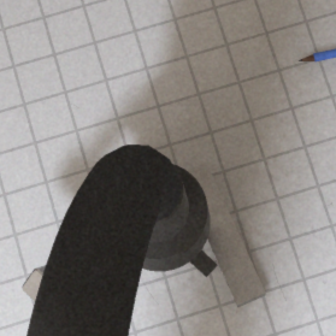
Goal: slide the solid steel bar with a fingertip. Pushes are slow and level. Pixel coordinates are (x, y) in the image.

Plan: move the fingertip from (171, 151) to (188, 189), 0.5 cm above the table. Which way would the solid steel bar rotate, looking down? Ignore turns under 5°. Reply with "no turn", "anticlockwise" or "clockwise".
no turn
